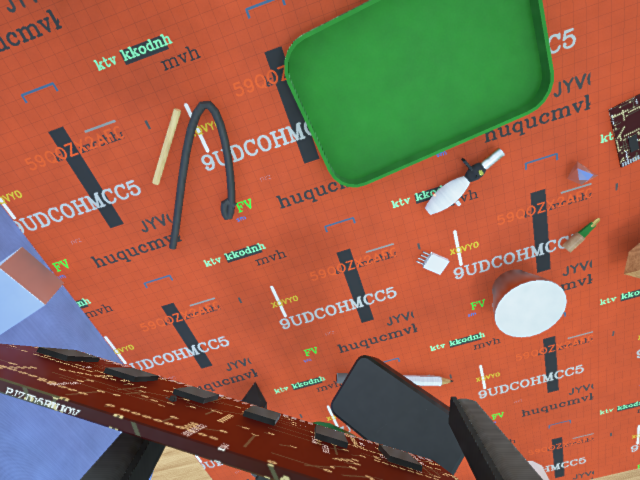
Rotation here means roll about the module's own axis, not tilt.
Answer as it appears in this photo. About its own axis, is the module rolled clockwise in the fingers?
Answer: yes

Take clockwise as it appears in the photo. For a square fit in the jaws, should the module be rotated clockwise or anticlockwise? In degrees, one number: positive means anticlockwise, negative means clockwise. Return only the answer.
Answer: +15.7

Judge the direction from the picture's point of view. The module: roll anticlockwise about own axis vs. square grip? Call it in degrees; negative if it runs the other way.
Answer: -15.7

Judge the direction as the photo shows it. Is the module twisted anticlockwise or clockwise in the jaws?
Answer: clockwise
